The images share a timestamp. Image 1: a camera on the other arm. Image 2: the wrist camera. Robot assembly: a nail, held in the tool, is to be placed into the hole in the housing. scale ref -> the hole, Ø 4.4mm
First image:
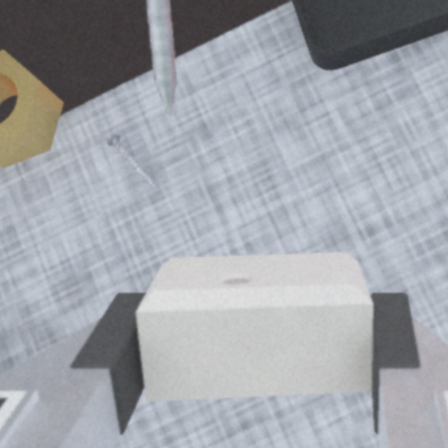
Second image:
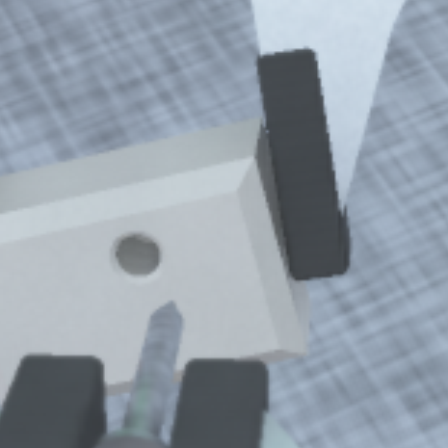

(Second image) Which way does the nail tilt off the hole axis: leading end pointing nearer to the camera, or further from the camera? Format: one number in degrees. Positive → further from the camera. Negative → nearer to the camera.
-0.1

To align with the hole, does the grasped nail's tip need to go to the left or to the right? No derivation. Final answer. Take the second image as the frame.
Left

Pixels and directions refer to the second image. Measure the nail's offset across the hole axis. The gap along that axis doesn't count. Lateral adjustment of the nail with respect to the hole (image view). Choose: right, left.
Left

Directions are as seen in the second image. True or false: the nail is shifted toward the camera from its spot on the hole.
True

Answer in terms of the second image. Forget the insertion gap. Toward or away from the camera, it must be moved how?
Away from the camera
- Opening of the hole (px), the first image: (236, 278)
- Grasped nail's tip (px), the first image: (169, 116)
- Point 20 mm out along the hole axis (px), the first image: (227, 139)
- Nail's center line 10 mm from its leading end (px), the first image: (161, 34)
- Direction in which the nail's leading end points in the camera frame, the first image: [0.02, 0.94, 0.34]
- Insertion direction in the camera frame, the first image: [0.01, 0.94, 0.35]
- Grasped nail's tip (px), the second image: (171, 302)
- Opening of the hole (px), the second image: (137, 257)
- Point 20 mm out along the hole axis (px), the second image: (109, 340)
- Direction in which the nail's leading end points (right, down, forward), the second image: [0.01, -0.47, 0.88]
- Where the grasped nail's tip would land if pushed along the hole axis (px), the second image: (197, 208)
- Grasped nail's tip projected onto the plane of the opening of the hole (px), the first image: (184, 287)
